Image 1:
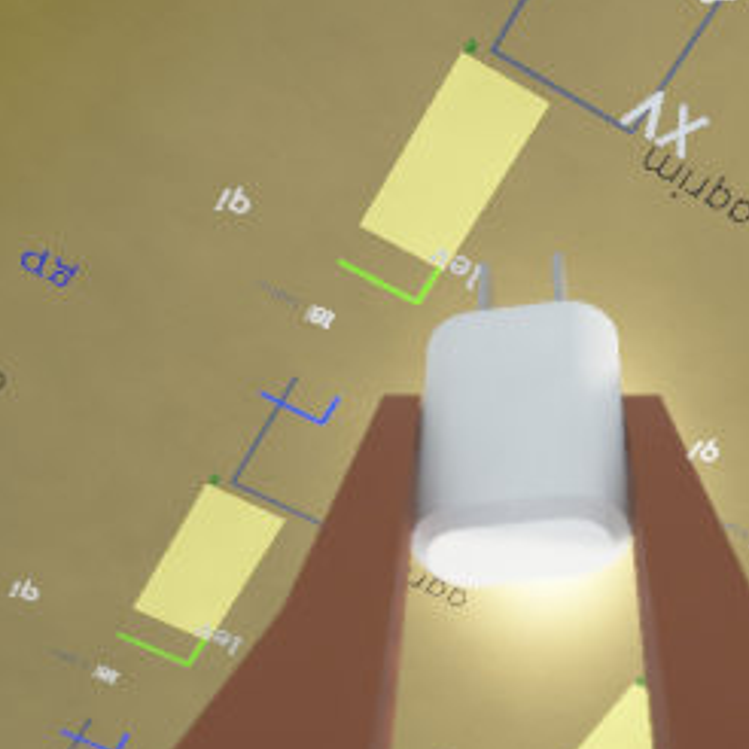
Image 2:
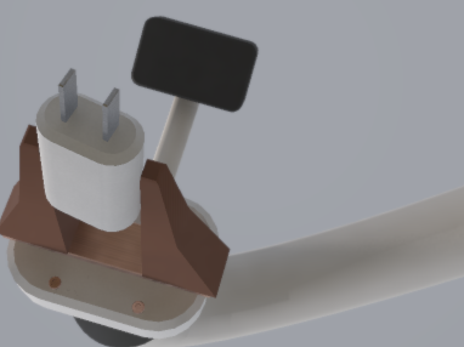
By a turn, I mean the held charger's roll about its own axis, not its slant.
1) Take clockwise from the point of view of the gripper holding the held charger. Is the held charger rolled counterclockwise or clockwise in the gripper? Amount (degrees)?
10° counterclockwise
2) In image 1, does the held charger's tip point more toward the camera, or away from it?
Away
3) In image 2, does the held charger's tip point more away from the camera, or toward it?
Toward
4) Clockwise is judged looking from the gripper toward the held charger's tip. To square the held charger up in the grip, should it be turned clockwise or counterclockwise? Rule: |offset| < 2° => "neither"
Clockwise
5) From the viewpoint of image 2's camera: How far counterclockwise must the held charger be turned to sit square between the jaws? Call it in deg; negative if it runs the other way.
+10
